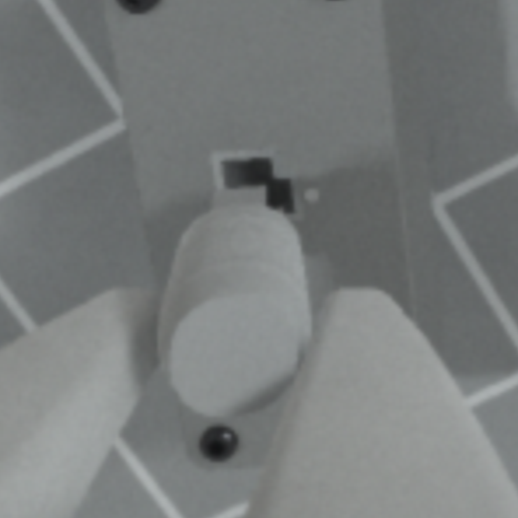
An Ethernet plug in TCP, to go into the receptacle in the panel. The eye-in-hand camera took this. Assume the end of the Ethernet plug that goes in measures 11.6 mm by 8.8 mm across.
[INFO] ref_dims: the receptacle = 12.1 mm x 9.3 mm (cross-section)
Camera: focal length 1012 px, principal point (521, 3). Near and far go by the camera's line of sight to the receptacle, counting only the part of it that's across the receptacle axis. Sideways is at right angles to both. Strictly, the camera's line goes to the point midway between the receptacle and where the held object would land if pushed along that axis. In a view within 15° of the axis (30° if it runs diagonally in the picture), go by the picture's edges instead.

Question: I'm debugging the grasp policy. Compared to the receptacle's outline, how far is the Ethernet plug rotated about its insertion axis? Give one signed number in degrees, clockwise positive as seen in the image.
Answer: 4°
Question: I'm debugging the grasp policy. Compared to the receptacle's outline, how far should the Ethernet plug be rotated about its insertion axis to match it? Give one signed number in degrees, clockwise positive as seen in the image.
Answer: -4°
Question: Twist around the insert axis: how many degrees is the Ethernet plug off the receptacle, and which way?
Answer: 4°, clockwise
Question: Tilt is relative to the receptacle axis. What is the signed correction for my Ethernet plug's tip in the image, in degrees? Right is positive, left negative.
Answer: 6°
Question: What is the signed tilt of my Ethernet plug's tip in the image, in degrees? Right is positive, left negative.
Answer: -6°
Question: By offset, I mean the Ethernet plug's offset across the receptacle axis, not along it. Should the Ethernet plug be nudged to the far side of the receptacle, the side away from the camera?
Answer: No
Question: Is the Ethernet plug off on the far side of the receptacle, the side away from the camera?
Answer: Yes
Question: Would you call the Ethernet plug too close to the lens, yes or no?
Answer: No
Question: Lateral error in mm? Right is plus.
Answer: 0.9 mm
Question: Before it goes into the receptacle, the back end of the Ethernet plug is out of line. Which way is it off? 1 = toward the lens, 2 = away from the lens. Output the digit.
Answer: 1
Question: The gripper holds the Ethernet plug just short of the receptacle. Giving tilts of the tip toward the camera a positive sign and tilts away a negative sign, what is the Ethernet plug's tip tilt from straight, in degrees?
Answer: -18°
